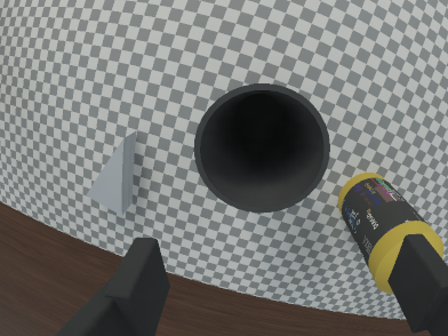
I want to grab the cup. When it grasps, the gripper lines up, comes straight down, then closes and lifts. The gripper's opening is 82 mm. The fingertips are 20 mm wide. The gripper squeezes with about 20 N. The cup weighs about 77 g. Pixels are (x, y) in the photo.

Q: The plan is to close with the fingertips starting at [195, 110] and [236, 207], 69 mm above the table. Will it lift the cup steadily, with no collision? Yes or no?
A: No
